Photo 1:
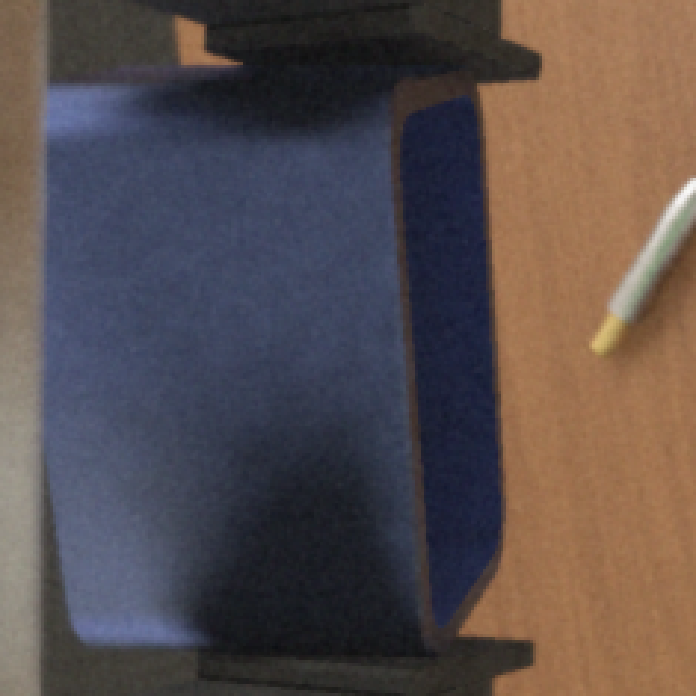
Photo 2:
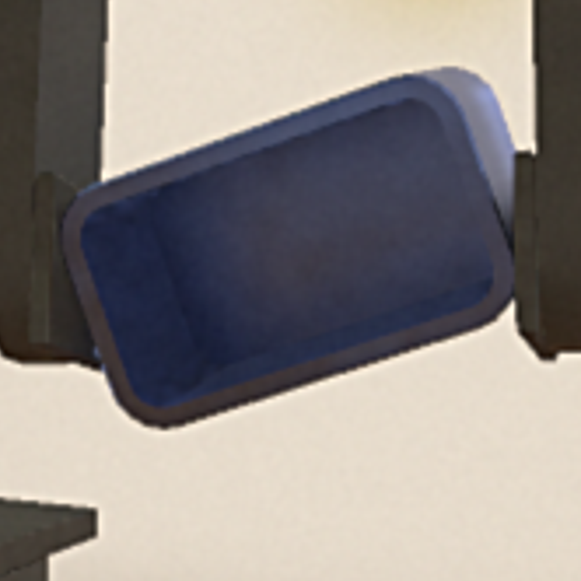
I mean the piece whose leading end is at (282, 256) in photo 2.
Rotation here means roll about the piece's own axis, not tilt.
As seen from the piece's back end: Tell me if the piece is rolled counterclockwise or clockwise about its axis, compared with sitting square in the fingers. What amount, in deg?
Clockwise, 16.5°
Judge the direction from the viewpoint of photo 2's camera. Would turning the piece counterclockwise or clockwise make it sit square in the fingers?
Clockwise
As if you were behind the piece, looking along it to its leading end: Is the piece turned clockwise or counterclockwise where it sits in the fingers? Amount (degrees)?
Clockwise, 16.5°
